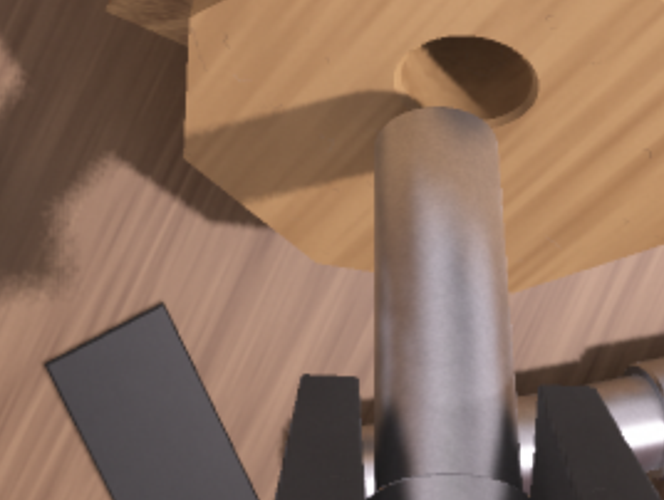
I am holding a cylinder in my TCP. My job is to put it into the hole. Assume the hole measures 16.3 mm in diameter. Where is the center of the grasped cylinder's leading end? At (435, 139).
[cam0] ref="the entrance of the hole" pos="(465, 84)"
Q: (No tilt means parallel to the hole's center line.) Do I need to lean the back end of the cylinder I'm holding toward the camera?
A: No.
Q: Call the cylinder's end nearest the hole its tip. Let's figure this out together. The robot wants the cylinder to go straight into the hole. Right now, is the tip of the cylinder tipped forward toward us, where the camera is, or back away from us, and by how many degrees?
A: Back away from us, 3 degrees.
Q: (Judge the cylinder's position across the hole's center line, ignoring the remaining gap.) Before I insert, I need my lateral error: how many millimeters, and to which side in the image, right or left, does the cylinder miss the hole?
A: 3 mm, left
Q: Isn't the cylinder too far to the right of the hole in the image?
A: No
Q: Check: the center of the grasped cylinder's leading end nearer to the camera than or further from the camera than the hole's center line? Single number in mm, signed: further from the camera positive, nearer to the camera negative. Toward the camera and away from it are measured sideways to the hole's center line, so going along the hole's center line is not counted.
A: 6
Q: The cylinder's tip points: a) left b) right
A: a
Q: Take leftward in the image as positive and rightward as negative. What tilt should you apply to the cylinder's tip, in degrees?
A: -5°
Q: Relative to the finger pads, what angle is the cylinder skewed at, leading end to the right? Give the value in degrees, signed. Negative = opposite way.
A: 0
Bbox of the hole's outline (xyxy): [400, 40, 532, 126]
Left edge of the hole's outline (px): (400, 79)
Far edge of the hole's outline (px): (461, 125)
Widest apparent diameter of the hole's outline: 131 px
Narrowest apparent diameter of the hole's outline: 85 px
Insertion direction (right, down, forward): [0.14, -0.75, 0.64]
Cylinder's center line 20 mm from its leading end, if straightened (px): (423, 271)
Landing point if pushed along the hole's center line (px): (437, 115)
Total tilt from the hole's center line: 6 deg
